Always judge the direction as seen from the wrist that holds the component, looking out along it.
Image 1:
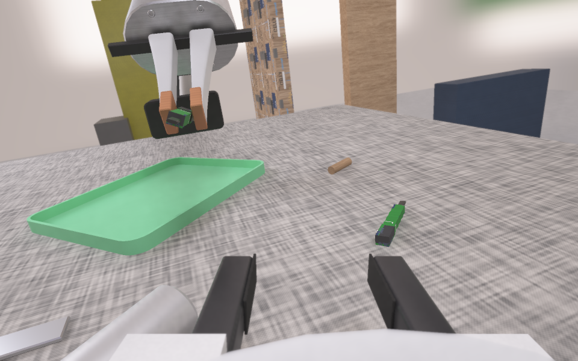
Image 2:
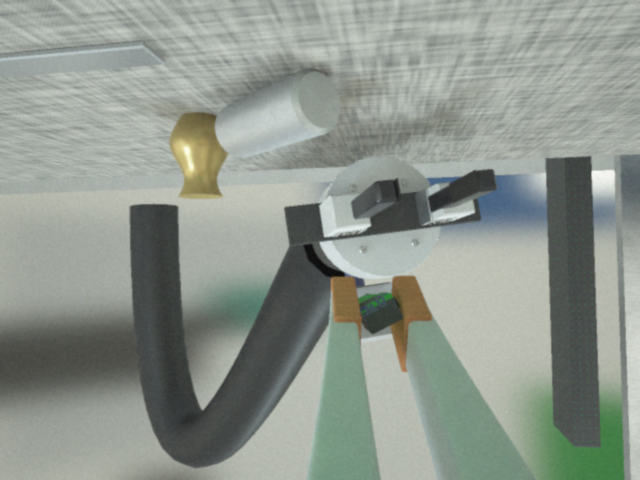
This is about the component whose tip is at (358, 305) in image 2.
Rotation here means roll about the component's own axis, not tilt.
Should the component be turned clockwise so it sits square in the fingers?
Yes
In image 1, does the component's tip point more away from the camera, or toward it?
Toward
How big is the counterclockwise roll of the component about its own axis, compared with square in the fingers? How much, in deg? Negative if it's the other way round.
26
